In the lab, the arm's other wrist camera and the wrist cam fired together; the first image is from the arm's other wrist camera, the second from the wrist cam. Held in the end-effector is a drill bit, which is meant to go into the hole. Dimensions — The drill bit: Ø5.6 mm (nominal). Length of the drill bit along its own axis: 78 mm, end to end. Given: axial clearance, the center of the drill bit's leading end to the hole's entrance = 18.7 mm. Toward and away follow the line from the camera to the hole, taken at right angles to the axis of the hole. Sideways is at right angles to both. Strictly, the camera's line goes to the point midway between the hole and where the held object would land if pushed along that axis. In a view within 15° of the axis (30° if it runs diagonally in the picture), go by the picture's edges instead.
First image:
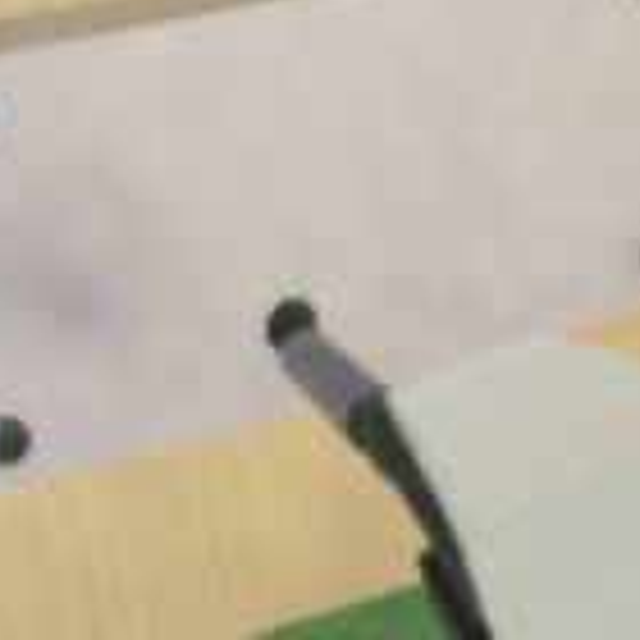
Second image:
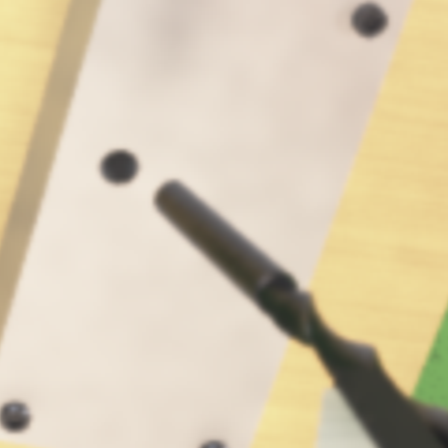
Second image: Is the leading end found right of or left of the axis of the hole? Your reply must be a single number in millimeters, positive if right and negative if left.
6.3

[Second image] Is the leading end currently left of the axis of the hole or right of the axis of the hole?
right

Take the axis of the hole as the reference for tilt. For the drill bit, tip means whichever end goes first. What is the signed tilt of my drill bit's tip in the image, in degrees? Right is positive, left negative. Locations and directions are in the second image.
-15°

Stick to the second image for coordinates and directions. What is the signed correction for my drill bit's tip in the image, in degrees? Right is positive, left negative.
15°

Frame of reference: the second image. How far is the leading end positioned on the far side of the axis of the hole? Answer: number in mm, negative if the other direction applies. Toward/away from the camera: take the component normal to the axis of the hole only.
-5.5

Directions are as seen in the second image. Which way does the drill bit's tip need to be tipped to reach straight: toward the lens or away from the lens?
Toward the lens, by 12°.

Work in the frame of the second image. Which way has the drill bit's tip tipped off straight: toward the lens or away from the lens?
Away from the lens, by 12°.
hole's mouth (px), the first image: x=291, y=325
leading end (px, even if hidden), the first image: x=306, y=356
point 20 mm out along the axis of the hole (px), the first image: x=385, y=369
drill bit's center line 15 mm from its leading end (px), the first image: x=335, y=383
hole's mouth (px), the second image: x=119, y=167
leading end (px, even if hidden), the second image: x=171, y=198
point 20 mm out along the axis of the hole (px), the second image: x=136, y=246
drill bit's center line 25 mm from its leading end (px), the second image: x=243, y=264
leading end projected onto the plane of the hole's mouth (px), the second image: x=151, y=128
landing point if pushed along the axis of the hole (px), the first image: x=222, y=316
